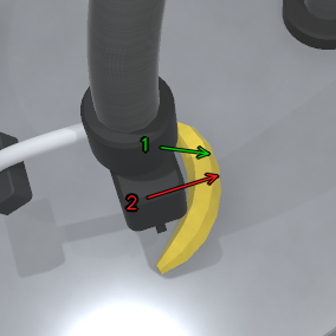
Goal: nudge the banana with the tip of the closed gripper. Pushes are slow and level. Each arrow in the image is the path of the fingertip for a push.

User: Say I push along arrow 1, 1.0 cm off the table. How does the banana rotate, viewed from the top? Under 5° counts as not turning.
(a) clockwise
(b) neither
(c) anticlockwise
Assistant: a
